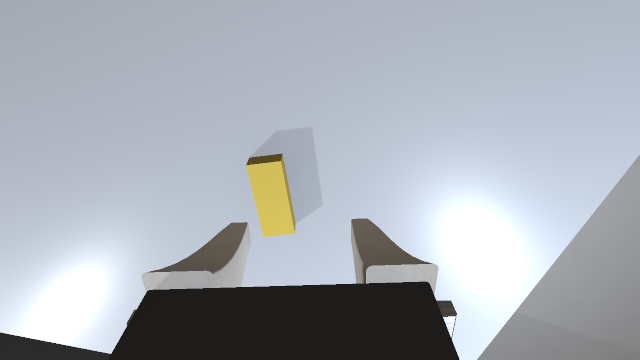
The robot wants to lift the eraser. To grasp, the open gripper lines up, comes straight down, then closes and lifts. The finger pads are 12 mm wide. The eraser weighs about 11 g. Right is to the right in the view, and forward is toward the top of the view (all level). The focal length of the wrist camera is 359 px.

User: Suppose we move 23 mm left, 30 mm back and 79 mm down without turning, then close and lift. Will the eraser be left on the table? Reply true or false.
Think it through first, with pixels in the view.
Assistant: Open fingertips: [239, 199] and [304, 197]
Their height above the table: 8 mm
Way in: clear.
The fingers overlap it by 4 mm from their tips.
Width at the pads: 22 mm
Once gripped, the pads press on it about 5° from head-on.
Weight: about 11 g
Center of mass: [272, 196], 1 mm horizontally from the middle of where it's gripped
The pads can hold that.
Answer: false

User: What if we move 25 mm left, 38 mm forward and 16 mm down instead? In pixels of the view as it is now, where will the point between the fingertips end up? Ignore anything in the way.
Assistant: [238, 134]

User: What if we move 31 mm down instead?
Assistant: [302, 195]

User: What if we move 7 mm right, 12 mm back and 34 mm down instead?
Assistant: [316, 212]

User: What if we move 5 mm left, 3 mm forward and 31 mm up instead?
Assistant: [281, 275]
